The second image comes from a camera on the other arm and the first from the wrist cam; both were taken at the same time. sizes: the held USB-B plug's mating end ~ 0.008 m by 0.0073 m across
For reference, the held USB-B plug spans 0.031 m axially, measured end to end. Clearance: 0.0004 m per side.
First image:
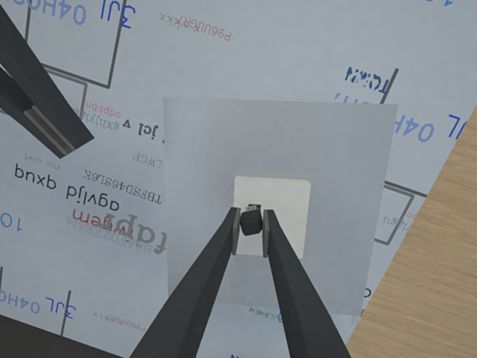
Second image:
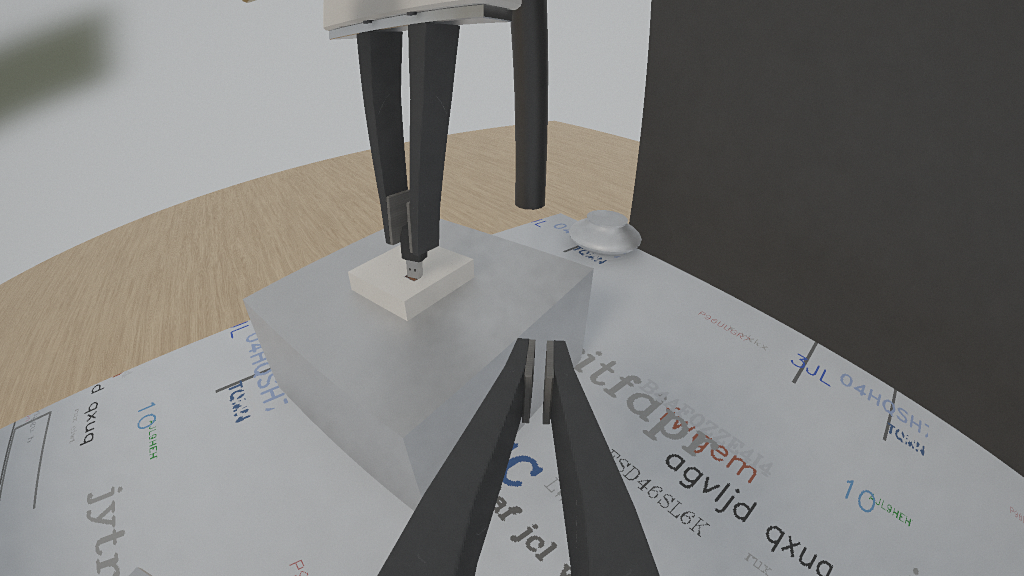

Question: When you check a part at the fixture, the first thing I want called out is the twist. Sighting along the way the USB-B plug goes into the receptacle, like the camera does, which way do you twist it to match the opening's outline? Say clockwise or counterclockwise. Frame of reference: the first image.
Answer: clockwise
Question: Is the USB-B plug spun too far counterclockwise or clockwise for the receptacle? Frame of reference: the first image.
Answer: Counterclockwise
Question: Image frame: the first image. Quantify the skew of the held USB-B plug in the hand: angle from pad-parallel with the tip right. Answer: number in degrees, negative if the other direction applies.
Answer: 0.0
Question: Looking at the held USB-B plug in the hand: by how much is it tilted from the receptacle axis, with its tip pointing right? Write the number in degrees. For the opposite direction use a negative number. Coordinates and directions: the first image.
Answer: +0.3
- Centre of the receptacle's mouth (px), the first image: (254, 209)
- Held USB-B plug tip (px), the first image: (252, 210)
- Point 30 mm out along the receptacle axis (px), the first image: (254, 225)
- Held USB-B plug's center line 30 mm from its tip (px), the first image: (251, 228)
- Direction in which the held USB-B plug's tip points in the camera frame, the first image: [0.08, -0.24, 0.97]
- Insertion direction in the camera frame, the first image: [0.08, -0.20, 0.98]
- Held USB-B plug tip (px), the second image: (416, 275)
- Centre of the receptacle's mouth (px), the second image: (414, 275)
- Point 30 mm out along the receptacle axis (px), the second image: (408, 230)
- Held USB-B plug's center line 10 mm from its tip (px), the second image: (414, 260)
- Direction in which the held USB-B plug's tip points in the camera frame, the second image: [-0.04, 0.86, 0.51]
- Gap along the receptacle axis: 0.8 mm
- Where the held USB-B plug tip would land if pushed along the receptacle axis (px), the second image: (416, 276)
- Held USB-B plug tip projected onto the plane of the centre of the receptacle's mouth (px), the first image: (252, 209)
